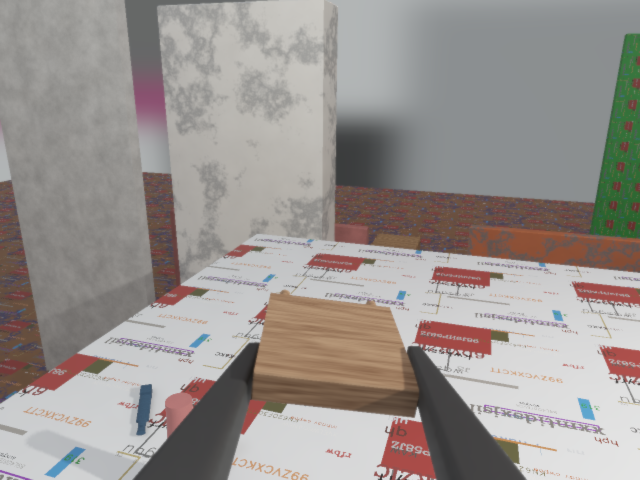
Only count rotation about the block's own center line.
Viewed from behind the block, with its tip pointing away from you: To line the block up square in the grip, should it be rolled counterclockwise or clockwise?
counterclockwise
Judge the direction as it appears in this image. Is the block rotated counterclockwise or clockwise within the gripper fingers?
clockwise
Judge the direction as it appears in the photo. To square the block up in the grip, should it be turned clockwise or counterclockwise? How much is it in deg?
8° counterclockwise
